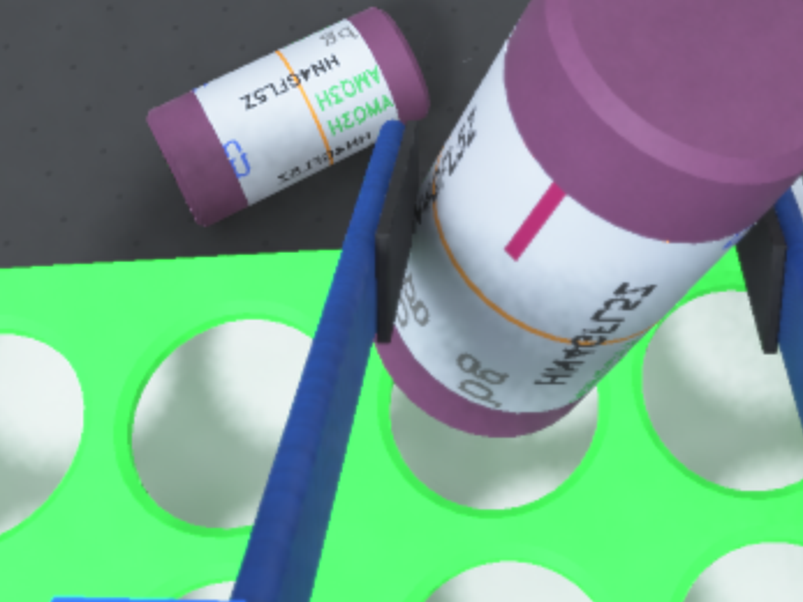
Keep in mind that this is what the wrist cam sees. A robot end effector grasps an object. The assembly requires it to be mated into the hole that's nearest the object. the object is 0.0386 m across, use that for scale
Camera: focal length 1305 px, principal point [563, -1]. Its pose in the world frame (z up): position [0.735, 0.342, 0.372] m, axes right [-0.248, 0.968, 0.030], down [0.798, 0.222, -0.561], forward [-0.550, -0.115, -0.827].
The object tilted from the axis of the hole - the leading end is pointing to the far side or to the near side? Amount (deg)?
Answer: near side, 5 deg
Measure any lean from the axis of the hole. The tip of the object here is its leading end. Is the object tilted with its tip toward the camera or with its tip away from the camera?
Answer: It's tilted 5° with its tip toward the camera.
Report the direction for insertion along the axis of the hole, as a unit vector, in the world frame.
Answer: [0.00, 0.00, -1.00]
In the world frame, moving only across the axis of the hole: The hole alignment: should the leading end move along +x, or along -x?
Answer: -x
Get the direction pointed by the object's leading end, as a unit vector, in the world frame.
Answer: [0.20, -0.31, -0.93]
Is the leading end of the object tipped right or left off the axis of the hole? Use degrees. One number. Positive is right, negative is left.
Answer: -21
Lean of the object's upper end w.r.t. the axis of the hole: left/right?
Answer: right
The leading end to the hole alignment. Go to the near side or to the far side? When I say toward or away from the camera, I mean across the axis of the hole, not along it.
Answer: far side
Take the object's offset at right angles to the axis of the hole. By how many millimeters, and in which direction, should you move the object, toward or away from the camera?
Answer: 3.0 mm away from the camera
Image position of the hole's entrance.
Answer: [494, 395]
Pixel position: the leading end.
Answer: [482, 321]
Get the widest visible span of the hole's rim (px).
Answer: 214 px
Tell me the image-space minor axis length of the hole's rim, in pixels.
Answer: 209 px
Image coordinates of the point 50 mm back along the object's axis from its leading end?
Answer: [610, 154]
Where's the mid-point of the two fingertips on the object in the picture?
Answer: [575, 172]
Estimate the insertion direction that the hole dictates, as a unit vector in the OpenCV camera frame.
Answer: [-0.03, 0.56, 0.83]
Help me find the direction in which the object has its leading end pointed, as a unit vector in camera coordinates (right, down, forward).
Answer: [-0.38, 0.61, 0.70]
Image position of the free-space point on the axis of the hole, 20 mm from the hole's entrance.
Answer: [492, 360]
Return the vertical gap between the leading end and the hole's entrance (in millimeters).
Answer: 47.6 mm
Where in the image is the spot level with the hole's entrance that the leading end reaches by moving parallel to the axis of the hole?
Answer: [488, 412]
